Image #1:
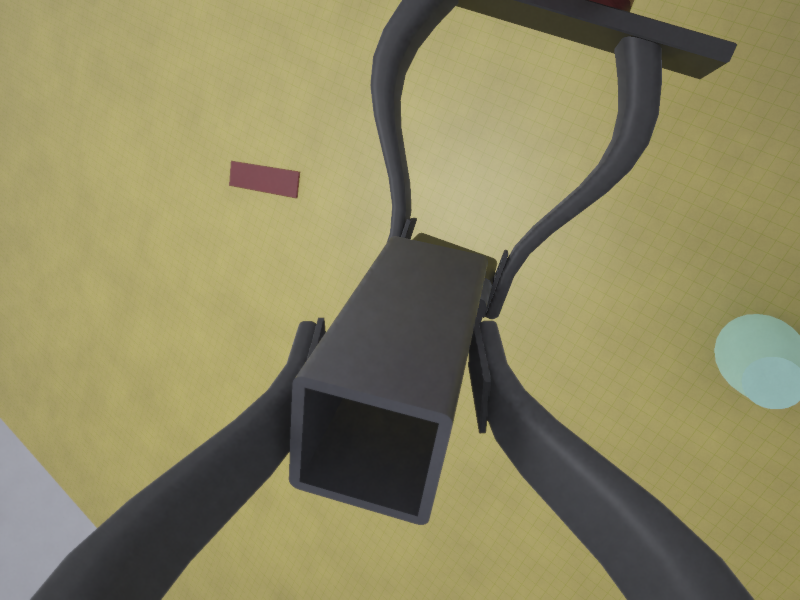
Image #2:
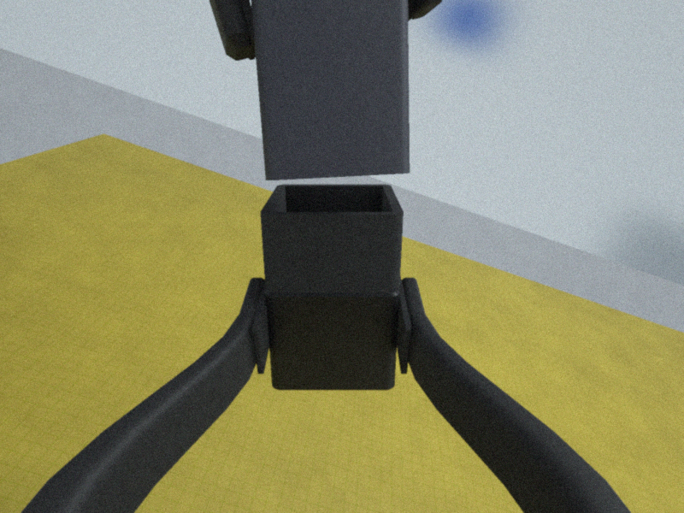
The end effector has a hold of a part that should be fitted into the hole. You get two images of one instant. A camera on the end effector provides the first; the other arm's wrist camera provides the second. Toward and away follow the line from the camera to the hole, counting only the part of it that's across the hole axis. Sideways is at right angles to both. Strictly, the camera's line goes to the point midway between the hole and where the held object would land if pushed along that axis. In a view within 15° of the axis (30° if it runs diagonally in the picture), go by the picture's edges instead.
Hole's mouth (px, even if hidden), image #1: x=420, y=329
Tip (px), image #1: x=430, y=290
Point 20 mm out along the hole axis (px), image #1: x=406, y=355
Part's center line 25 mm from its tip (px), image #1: x=413, y=332
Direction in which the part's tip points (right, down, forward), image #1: [0.23, -0.46, 0.86]
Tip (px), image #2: x=332, y=174
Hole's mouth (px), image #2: x=333, y=197
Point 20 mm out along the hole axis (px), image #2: x=332, y=123
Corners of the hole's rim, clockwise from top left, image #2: x=285, y=185, x=382, y=185, x=393, y=211, x=270, y=211
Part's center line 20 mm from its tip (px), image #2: x=328, y=83
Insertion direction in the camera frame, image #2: [0.00, 0.93, 0.36]
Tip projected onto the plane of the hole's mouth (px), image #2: x=333, y=215
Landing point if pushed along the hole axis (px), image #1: x=436, y=280
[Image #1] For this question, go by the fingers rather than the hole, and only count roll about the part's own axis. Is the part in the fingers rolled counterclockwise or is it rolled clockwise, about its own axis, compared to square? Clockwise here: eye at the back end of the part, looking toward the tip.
Clockwise
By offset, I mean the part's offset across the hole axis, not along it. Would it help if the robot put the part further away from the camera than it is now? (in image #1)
Yes
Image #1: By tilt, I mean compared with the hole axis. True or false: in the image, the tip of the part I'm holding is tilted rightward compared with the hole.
False
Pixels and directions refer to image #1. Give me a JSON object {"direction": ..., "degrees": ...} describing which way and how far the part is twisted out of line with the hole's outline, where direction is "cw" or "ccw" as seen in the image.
{"direction": "ccw", "degrees": 7}
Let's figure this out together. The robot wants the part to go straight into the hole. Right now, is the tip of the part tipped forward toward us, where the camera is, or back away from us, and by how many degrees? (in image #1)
Forward toward us, 7 degrees.
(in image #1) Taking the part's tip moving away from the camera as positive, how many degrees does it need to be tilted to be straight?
7°
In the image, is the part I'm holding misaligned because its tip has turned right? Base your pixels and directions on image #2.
Yes
